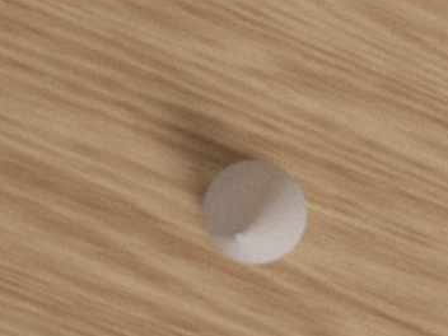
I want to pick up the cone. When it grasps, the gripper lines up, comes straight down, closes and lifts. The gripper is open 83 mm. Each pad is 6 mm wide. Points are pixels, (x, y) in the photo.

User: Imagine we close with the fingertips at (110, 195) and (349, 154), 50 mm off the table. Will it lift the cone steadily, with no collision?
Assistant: No.
